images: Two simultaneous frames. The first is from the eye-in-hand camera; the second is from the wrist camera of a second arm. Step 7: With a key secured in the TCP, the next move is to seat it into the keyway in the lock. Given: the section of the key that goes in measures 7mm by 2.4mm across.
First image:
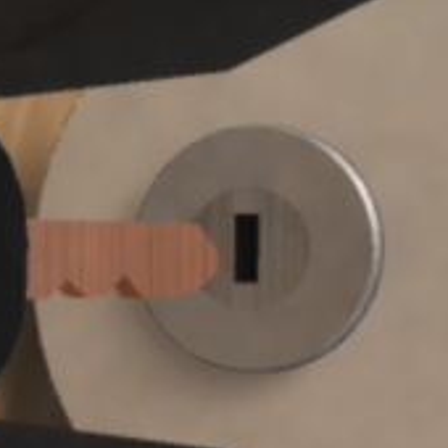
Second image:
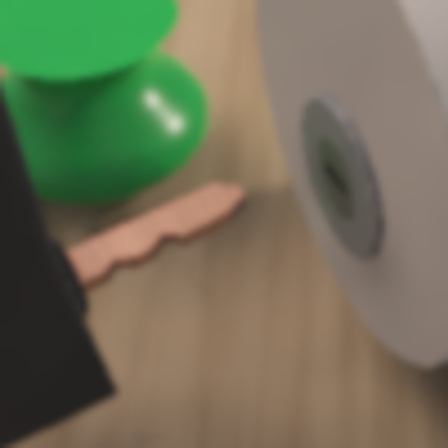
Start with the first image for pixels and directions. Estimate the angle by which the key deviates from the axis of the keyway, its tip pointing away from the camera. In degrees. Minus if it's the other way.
-9

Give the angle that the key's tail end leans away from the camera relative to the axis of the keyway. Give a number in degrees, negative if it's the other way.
9

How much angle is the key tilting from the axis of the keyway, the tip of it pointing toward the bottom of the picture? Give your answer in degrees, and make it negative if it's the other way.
0

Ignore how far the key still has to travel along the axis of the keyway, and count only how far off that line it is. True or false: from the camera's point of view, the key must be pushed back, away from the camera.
True

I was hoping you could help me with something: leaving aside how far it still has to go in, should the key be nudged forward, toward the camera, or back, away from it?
back

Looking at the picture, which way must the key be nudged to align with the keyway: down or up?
Up

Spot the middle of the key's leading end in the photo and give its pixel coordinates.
(206, 260)

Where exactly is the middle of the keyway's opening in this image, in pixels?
(246, 248)

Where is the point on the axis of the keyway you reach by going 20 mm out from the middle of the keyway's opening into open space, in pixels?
(146, 246)

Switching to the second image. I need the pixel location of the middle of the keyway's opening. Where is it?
(335, 178)

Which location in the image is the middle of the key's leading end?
(242, 195)

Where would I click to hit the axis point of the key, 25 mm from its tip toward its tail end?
(84, 268)

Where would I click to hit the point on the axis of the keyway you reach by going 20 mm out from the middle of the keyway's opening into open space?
(213, 218)

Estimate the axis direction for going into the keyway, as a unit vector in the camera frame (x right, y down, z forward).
[0.91, -0.30, 0.29]

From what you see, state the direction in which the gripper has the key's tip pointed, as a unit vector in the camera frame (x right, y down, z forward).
[0.89, -0.42, 0.18]

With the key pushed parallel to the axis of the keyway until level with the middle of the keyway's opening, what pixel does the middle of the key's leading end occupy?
(339, 164)

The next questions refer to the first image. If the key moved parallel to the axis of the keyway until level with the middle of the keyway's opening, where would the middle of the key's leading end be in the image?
(282, 261)
